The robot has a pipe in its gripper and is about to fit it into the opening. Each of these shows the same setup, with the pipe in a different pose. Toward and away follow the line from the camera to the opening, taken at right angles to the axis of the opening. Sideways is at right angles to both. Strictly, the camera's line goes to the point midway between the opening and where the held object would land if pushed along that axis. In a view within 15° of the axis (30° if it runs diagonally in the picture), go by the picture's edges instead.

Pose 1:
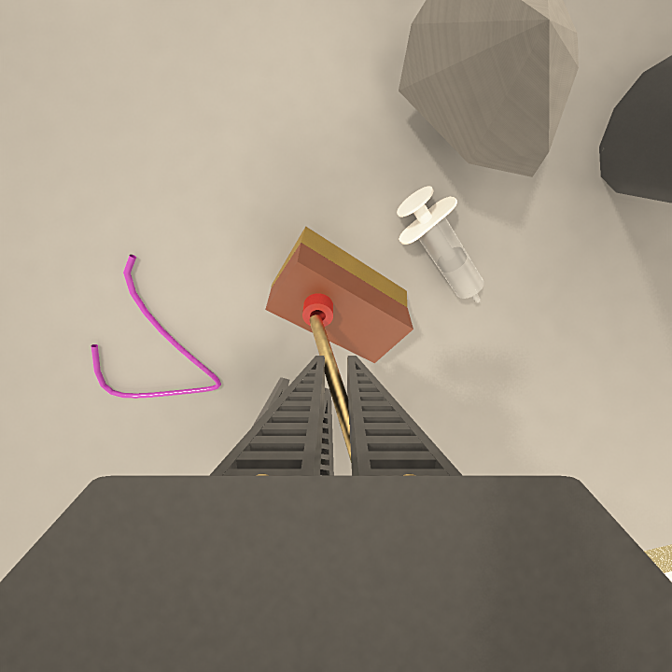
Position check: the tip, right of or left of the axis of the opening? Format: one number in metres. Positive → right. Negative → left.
-0.0013
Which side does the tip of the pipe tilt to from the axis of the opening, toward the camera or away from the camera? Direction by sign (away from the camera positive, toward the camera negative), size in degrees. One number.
-5.1
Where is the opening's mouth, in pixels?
(317, 316)
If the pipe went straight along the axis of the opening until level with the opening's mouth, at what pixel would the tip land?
(315, 316)
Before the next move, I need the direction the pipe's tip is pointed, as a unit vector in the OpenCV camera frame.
[-0.26, -0.73, 0.63]

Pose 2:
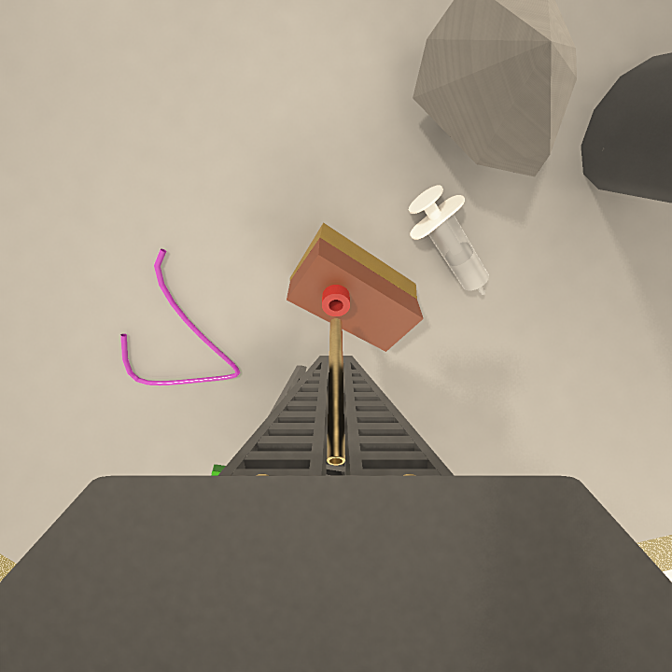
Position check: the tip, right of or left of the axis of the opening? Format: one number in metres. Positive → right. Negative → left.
0.0000
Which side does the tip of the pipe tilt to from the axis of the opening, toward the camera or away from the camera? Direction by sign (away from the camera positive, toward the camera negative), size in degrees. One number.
0.0
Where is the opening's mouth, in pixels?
(335, 305)
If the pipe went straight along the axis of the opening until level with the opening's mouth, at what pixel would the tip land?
(335, 305)
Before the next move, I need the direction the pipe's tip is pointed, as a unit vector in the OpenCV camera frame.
[0.00, -0.68, 0.74]

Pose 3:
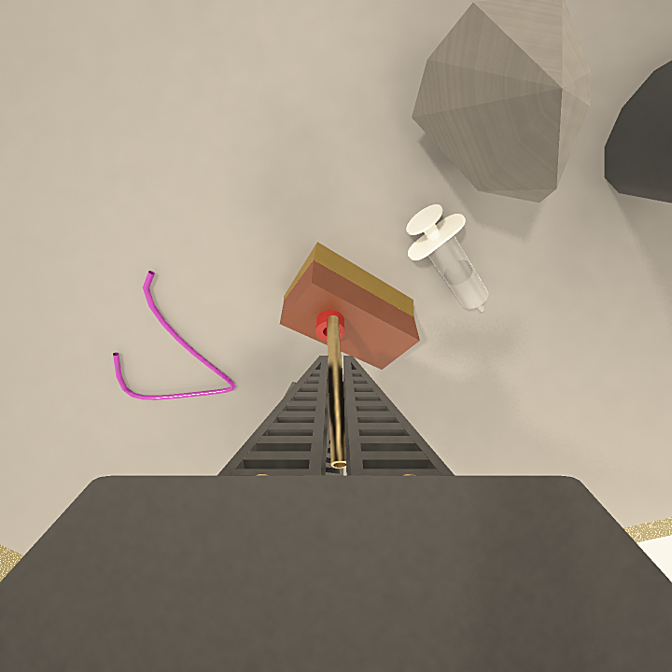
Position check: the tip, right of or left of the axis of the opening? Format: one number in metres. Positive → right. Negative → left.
0.0014
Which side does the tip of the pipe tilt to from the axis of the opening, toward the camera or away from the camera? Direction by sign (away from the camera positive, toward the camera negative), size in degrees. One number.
0.2
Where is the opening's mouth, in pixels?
(330, 331)
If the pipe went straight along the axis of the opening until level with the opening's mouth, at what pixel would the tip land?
(332, 317)
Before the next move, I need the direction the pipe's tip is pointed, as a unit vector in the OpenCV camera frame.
[-0.04, -0.73, 0.69]

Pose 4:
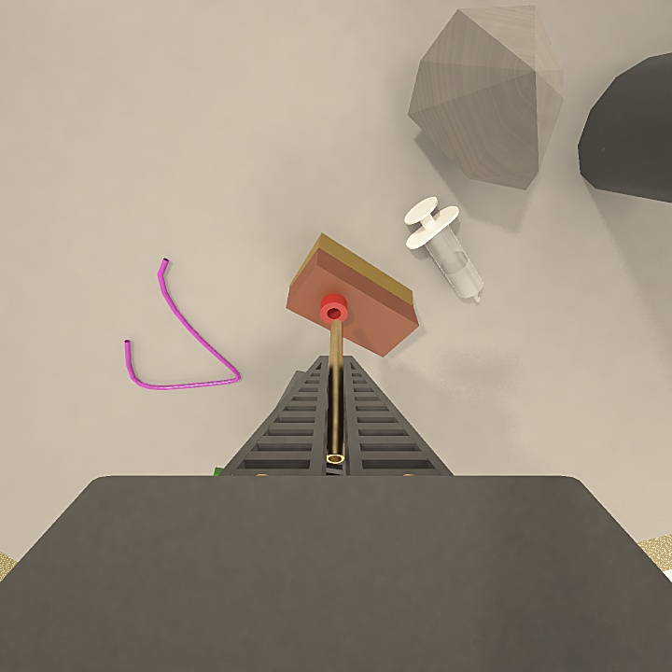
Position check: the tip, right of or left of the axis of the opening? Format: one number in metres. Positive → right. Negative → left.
0.0018
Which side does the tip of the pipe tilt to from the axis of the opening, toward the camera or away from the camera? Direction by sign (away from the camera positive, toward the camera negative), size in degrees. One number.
2.0
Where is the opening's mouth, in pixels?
(333, 313)
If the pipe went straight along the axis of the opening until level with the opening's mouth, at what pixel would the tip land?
(336, 305)
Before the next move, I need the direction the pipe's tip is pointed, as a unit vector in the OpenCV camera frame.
[0.01, -0.65, 0.76]

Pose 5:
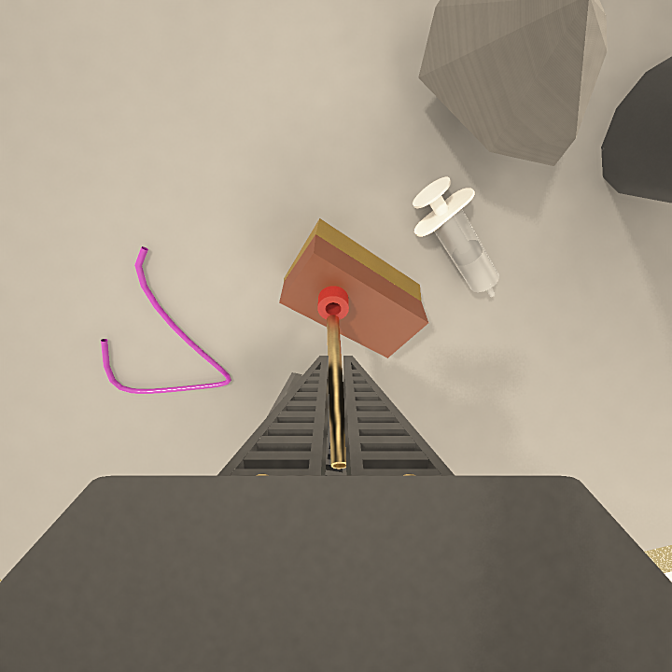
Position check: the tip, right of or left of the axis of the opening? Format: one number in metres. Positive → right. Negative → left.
-0.0002
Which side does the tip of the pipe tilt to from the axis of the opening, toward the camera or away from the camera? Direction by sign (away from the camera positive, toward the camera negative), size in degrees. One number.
-4.8
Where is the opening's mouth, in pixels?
(333, 308)
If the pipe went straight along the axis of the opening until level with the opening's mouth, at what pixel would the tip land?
(332, 317)
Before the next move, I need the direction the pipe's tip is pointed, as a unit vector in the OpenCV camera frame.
[-0.04, -0.74, 0.68]

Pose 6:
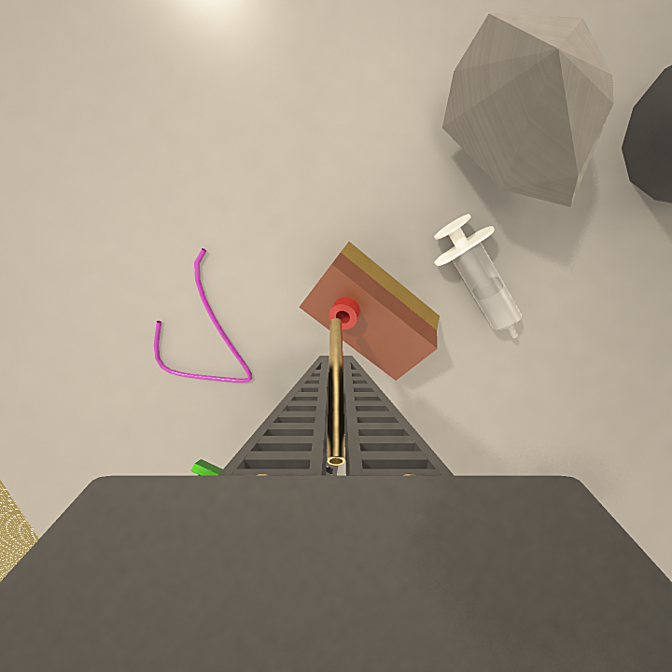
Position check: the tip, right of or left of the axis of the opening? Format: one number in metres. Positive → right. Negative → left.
-0.0023
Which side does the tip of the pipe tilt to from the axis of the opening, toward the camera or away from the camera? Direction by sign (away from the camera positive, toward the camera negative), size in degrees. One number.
-3.6
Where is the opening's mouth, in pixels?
(342, 317)
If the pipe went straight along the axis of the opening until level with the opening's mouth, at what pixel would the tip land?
(340, 313)
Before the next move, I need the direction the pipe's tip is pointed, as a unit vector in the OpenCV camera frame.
[0.00, -0.68, 0.74]

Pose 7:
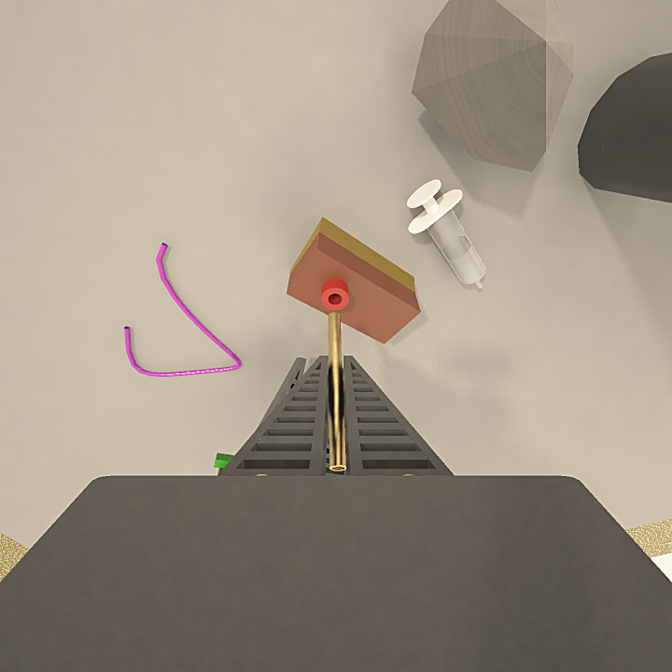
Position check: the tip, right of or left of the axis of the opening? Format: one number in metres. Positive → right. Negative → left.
-0.0005
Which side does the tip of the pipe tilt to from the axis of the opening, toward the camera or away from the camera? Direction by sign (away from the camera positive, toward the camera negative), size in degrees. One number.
-6.7
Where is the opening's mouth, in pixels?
(335, 299)
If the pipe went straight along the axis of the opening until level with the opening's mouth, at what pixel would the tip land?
(334, 292)
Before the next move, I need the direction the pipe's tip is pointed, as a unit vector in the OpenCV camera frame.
[-0.02, -0.78, 0.63]

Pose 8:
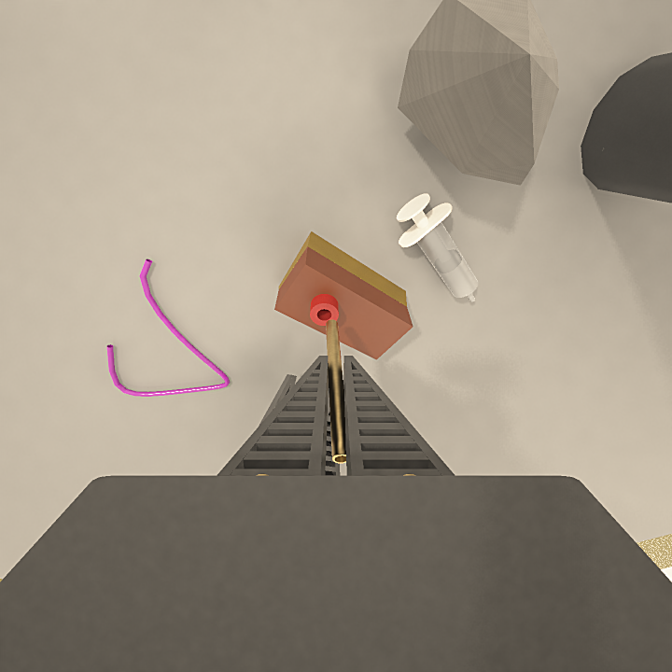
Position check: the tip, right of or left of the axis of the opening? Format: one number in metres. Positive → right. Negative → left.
0.0047
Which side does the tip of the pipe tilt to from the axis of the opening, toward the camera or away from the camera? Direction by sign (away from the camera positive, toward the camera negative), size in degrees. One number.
1.3
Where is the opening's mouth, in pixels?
(324, 314)
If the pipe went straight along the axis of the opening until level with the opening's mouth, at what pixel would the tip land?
(331, 312)
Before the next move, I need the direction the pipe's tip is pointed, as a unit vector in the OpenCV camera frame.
[-0.06, -0.65, 0.76]
